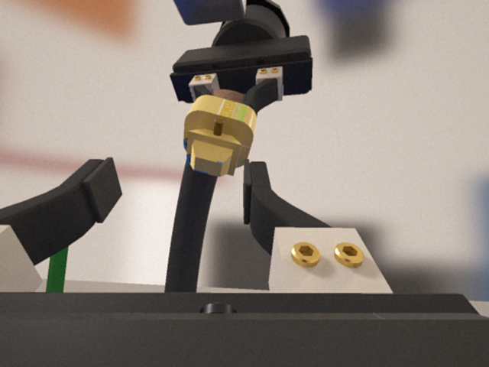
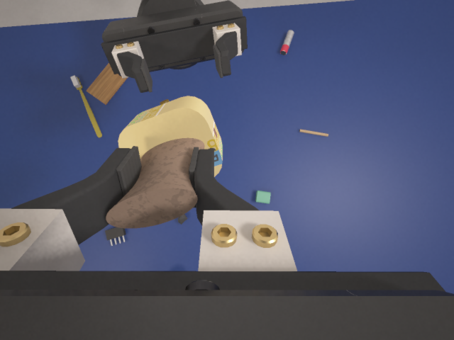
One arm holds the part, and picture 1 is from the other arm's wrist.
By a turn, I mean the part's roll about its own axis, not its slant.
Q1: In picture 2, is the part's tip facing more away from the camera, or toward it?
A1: away

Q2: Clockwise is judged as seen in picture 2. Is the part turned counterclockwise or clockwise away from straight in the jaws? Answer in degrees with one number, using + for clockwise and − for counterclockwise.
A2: -20.9
